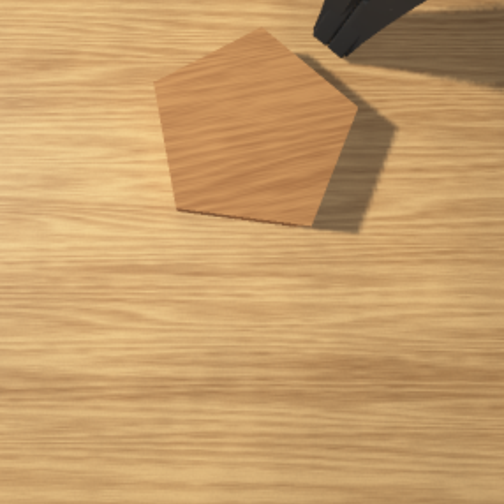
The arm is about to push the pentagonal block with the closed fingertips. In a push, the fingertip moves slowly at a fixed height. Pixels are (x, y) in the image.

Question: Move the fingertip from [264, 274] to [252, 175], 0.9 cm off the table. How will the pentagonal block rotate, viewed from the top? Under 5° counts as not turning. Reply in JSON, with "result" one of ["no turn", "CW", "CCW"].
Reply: {"result": "no turn"}
